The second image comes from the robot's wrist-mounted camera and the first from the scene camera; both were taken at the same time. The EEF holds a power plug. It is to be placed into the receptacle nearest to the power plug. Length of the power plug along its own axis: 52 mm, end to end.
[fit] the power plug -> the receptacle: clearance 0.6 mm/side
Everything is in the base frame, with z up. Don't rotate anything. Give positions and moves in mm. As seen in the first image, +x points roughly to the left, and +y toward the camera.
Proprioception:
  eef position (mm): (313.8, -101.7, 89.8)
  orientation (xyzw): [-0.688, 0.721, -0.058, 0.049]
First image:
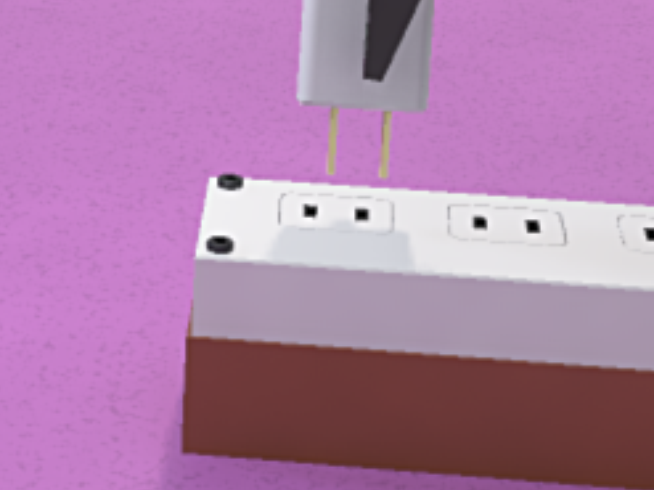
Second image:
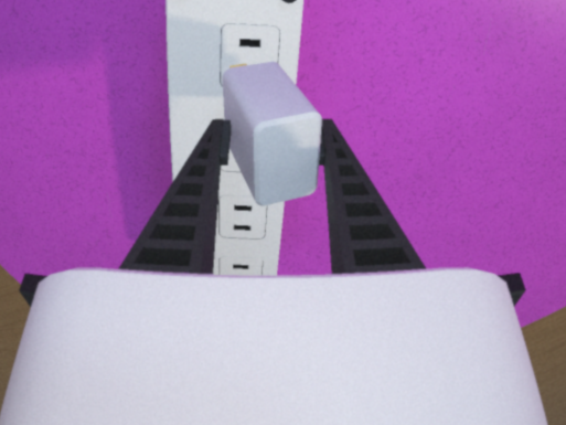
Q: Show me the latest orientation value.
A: [-0.688, 0.721, -0.058, 0.049]
